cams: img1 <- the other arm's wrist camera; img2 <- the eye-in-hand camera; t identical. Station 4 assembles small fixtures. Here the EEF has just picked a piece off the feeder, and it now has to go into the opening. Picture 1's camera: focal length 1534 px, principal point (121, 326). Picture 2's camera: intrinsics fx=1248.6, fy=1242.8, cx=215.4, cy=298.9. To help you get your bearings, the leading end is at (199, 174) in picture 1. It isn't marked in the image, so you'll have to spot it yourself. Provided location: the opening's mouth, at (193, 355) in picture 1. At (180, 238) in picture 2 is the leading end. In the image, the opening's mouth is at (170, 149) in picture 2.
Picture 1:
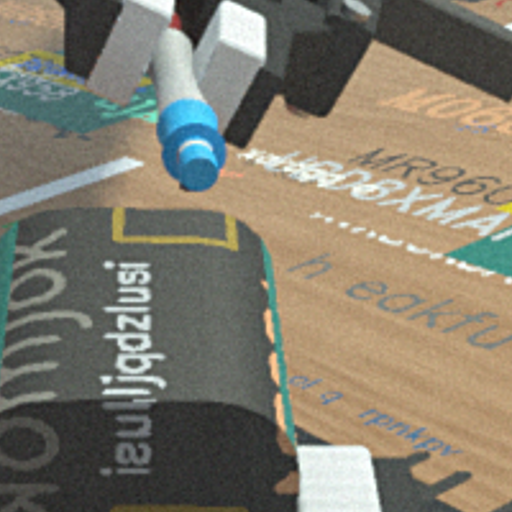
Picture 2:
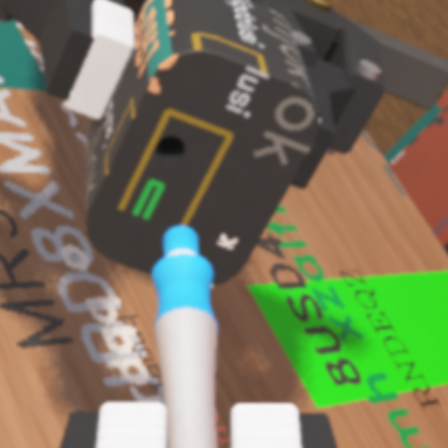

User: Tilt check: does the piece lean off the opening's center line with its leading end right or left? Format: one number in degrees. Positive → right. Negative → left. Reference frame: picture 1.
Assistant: 4

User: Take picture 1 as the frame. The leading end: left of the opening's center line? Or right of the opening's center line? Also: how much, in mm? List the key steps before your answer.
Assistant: Leading end at (199, 174), opening at (193, 355)
Gap along the axis ≈ 30.3 mm
Pushed straight in, it lands at (210, 331)
Its miss has a component of 18.3 px right
Scale that way ≈ 10.34 px/mm
Offset = 18.3 / 10.34 = 1.8 mm
Answer: Right, 1.8 mm

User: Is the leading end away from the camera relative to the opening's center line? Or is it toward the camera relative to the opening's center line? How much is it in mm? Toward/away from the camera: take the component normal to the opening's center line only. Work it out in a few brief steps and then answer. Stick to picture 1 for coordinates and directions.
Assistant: Picture 1: leading end at (199, 174), opening at (193, 355)
Picture 2: leading end at (180, 238), opening at (170, 149)
Let g be the gap along the axis, d the offset away from picture 1's camera, and s the offset to the right in picture 1
s ≈ 1.8 mm
In picture 1 it looks 20.3 mm out along the axis: 0.6 g - 0.8 d + 0.01 s = 20.3
In picture 2 it looks 11.4 mm out along the axis: 0.47 g + 0.73 d - 0.49 s = 11.4
Solving: g = 30.3 mm, d = -2.7 mm
Answer: Toward, 2.7 mm

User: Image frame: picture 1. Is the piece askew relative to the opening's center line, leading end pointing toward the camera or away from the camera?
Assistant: Toward
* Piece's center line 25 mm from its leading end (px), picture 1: (180, 106)
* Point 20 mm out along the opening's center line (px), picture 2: (177, 218)
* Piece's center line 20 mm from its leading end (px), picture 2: (187, 353)
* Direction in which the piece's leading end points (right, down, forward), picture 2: [-0.06, -0.71, 0.70]
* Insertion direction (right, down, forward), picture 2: [-0.08, -0.57, 0.82]
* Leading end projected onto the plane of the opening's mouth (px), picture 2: (169, 129)

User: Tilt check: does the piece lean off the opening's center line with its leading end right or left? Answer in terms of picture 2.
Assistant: Right

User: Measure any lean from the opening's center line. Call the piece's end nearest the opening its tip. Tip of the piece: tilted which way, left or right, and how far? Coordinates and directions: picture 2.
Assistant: 2° to the right
